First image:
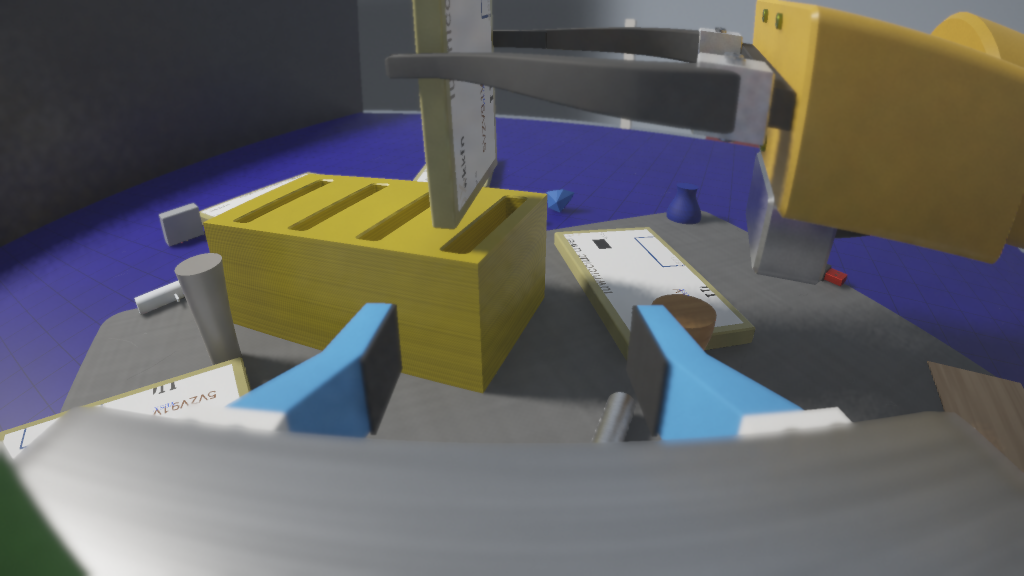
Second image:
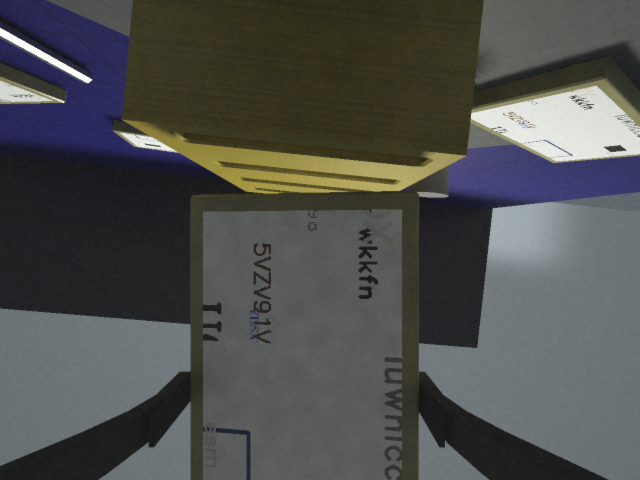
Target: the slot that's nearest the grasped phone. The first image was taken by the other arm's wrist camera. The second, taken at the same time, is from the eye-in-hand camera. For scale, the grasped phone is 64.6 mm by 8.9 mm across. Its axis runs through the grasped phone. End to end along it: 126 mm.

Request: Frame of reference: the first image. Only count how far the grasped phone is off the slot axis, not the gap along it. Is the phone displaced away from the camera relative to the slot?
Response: Yes
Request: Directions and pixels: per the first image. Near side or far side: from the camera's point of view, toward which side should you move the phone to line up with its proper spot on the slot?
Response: Near side
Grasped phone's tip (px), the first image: [469, 192]
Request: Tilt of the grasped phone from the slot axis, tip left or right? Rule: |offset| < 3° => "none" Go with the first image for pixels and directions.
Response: none
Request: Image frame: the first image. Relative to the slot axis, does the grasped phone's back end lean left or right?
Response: Left
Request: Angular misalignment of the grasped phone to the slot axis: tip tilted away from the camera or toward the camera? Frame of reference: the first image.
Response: Away
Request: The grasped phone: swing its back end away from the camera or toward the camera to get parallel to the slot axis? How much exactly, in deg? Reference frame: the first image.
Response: Away, 6°
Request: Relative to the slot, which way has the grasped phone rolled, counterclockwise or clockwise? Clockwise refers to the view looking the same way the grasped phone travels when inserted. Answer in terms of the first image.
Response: Counterclockwise
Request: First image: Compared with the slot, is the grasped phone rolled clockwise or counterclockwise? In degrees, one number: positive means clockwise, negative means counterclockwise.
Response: -9
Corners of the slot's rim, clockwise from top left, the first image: [439, 249], [506, 195], [527, 197], [466, 253]
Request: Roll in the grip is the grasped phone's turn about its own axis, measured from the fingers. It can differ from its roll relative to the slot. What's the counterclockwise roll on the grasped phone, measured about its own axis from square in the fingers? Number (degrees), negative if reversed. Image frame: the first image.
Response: 9
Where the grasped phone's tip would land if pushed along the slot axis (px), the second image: [305, 156]
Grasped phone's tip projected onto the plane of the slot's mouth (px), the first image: [469, 218]
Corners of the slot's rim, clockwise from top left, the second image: [170, 131], [432, 159], [420, 166], [185, 142]
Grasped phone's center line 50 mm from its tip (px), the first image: [461, 67]
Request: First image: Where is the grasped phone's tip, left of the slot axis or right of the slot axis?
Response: Left
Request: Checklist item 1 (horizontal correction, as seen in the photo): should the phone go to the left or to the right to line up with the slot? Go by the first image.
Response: Right
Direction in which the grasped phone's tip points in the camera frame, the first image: [0.02, 0.83, 0.55]
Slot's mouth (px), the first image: [489, 220]
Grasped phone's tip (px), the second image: [301, 194]
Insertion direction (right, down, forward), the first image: [0.00, 0.89, 0.47]
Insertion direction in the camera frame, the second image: [0.10, -0.99, -0.01]
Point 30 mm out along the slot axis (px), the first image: [487, 146]
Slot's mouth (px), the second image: [302, 150]
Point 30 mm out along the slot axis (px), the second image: [290, 263]
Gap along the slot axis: 10.8 mm
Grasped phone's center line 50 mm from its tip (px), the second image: [301, 368]
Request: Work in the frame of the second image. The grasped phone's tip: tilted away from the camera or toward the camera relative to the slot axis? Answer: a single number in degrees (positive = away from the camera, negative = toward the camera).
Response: 1
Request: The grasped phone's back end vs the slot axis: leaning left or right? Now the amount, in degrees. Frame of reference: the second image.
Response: Right, 6°
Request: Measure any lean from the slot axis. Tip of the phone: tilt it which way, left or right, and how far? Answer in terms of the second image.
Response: 6° to the right
